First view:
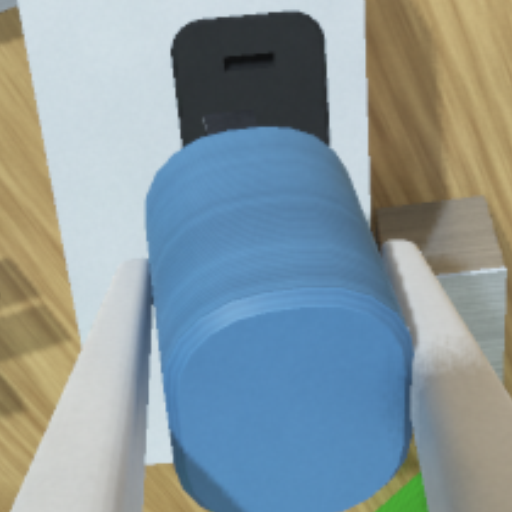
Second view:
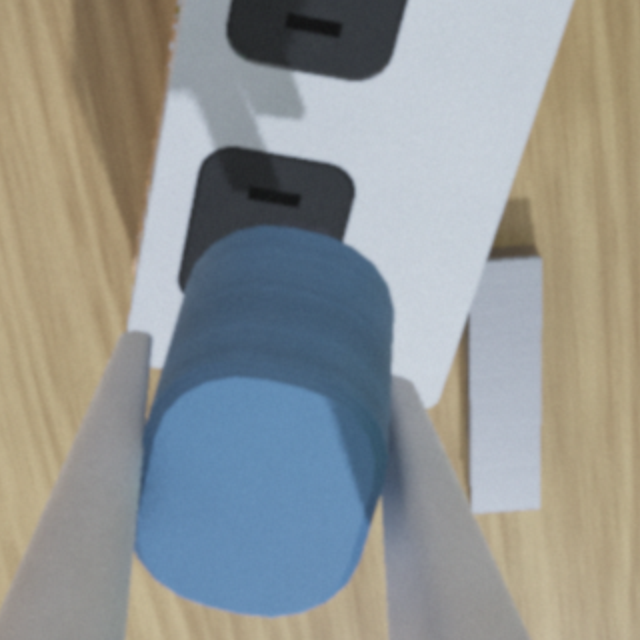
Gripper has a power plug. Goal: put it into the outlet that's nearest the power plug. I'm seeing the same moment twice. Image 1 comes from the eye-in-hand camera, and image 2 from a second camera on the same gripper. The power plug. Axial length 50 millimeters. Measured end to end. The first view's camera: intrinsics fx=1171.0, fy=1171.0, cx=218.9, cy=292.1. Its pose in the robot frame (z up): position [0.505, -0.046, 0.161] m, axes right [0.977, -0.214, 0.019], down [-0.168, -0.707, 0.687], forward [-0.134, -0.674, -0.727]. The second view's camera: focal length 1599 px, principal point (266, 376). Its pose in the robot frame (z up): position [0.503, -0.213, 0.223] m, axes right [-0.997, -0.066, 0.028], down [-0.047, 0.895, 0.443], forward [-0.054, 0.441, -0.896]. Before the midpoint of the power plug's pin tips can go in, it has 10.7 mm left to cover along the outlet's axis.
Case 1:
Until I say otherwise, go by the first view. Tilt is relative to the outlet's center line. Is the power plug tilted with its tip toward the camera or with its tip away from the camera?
It's tilted 6° with its tip toward the camera.
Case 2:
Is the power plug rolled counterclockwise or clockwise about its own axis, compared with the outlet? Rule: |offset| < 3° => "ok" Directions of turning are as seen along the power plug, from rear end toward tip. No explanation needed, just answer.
ok
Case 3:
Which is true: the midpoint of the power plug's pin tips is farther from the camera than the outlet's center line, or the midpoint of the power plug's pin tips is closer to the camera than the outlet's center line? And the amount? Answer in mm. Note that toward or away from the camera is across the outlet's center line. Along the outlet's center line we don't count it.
2.8 mm farther
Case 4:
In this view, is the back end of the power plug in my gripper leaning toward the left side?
No
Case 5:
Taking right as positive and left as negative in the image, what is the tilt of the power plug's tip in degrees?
-6°
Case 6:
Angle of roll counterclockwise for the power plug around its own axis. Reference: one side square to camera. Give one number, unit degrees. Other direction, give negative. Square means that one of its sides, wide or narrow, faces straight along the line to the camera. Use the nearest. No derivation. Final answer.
-8
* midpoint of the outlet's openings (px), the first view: (252, 106)
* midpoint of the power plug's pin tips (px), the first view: (231, 158)
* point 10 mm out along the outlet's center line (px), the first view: (254, 135)
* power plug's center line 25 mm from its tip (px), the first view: (258, 270)
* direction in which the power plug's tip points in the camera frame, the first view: [-0.11, -0.60, 0.79]
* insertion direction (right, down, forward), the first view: [0.00, -0.52, 0.86]
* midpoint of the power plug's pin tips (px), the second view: (293, 271)
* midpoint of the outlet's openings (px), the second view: (264, 237)
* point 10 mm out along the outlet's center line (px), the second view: (263, 281)
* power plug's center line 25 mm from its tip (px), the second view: (275, 372)
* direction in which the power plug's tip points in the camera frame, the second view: [0.09, -0.51, 0.86]
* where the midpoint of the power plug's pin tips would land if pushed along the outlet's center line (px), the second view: (293, 224)
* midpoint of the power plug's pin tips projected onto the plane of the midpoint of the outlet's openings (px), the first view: (231, 126)
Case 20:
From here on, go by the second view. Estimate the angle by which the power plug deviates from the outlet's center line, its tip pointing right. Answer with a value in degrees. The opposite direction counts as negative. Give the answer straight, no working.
5
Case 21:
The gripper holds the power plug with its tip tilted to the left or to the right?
The tip is tilted to the right.
